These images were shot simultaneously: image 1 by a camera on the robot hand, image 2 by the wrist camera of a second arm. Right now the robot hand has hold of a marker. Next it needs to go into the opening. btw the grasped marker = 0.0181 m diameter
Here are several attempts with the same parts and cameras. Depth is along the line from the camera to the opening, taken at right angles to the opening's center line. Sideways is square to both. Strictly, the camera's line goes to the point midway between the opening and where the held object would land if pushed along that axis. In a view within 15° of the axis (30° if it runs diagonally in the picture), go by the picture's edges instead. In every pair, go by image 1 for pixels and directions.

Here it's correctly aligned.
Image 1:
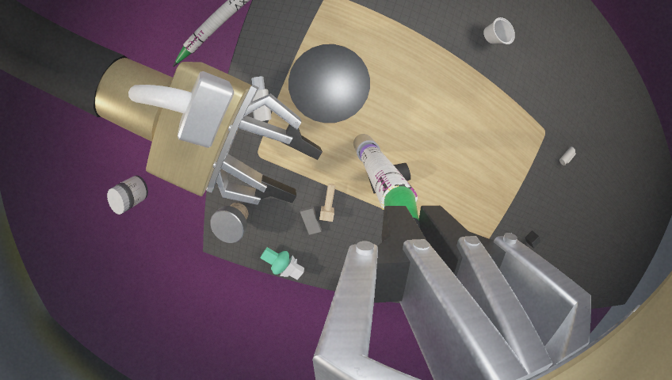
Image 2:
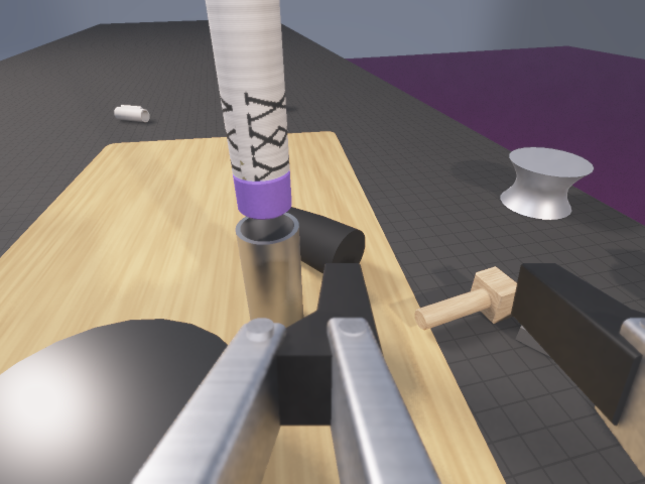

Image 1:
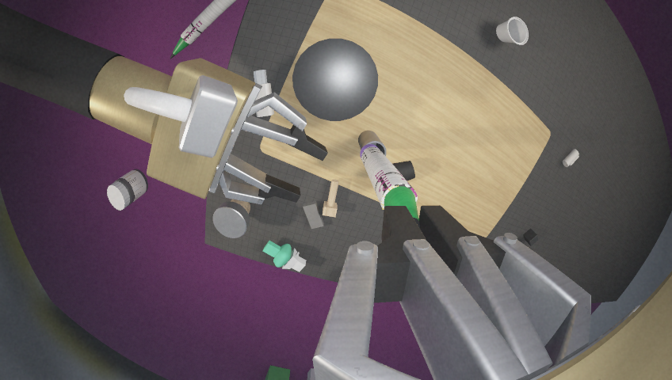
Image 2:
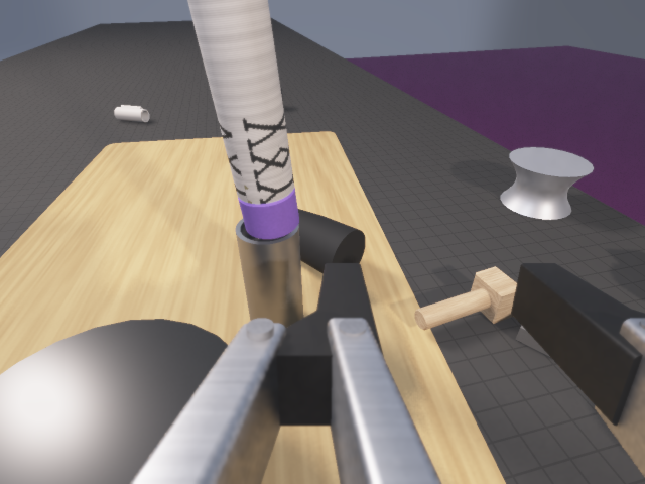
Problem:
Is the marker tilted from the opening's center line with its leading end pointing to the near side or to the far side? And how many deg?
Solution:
4.5 deg to the far side

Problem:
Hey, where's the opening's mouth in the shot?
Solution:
(374, 152)

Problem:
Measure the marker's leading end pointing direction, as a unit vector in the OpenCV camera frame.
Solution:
[0.00, -0.35, 0.94]

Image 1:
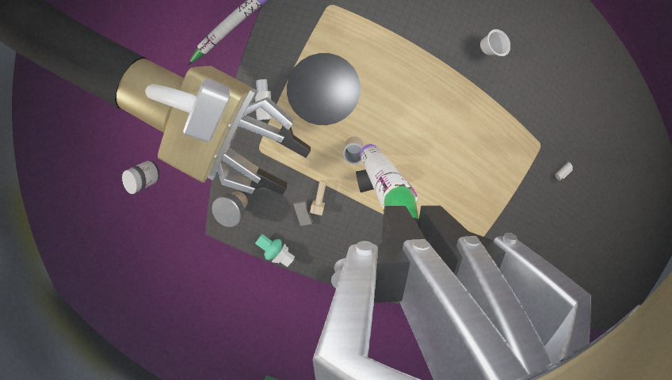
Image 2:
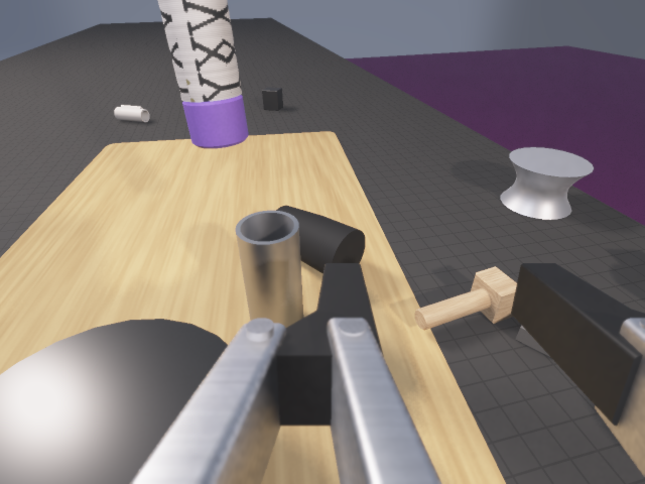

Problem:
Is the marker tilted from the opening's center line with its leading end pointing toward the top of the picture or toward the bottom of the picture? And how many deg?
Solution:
0.3 deg down

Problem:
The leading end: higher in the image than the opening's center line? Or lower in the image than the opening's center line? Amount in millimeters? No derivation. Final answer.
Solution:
6.4 mm higher

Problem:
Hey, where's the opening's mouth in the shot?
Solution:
(353, 153)

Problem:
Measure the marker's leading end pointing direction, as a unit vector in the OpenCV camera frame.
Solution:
[0.00, -0.35, 0.94]

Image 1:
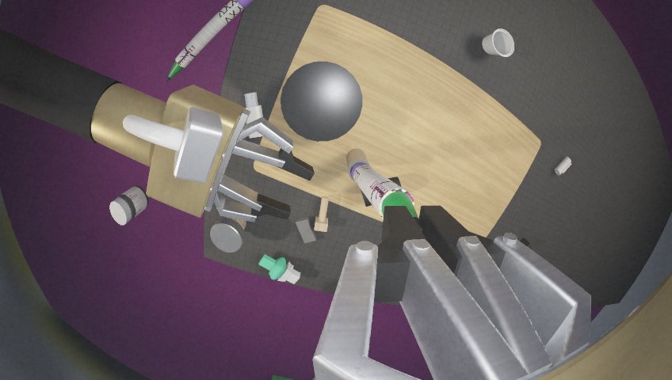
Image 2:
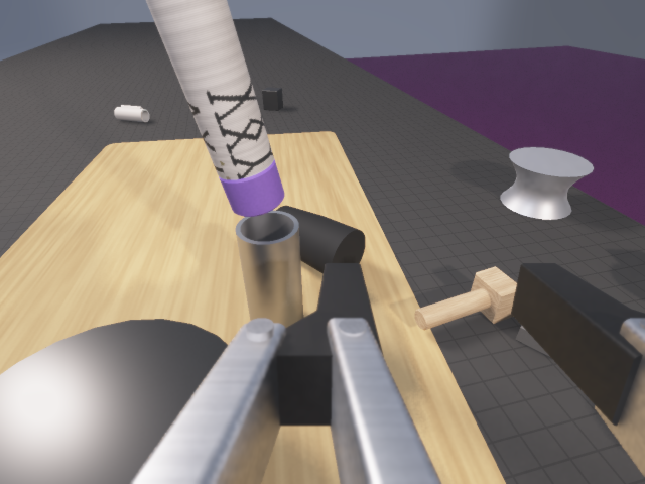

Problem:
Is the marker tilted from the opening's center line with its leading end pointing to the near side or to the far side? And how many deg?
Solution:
9.3 deg to the far side

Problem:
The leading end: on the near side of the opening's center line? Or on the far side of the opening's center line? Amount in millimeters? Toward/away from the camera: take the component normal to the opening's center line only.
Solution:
1.8 mm to the near side

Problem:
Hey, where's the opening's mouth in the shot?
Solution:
(360, 171)

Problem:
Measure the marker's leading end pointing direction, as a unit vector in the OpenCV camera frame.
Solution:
[-0.06, -0.22, 0.97]

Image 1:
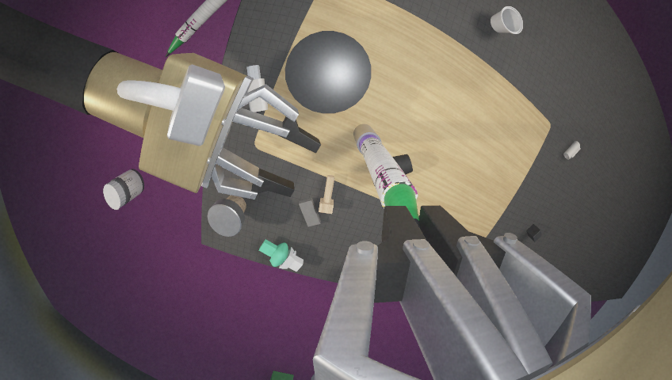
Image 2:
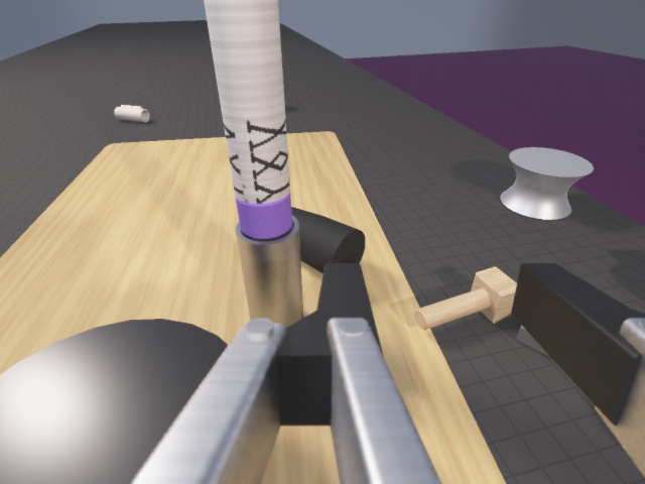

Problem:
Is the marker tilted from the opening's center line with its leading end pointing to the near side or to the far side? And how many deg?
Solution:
0.2 deg to the near side

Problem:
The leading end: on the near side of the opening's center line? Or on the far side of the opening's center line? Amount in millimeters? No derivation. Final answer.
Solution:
0.3 mm to the near side

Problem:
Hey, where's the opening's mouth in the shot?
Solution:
(369, 144)

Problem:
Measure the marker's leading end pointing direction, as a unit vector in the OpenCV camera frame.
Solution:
[-0.01, -0.41, 0.91]

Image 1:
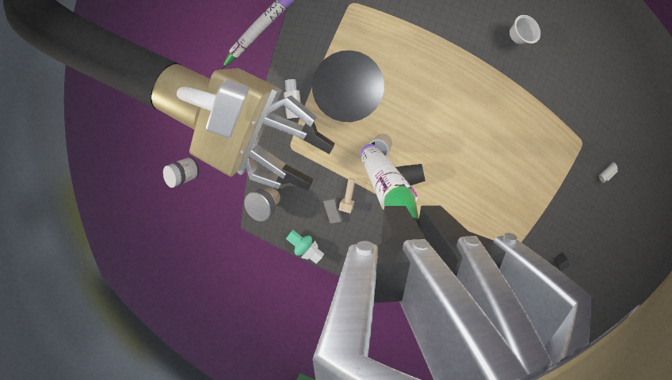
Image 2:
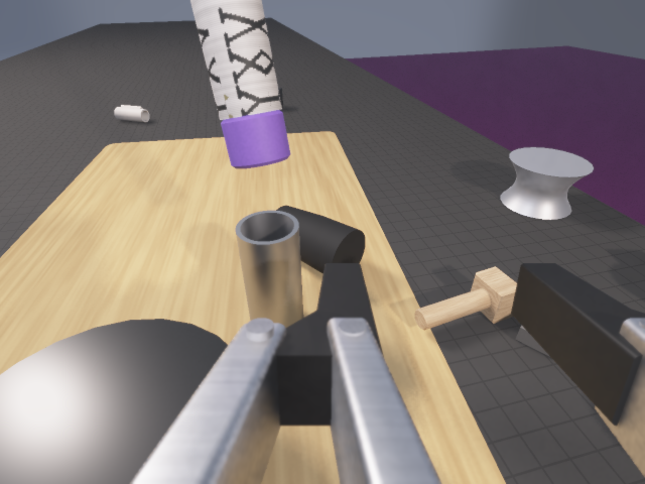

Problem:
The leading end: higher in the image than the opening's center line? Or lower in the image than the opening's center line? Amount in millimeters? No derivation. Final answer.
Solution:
1.2 mm higher

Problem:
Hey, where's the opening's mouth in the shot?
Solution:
(377, 150)

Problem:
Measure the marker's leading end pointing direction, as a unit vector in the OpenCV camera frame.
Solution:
[0.00, -0.35, 0.94]
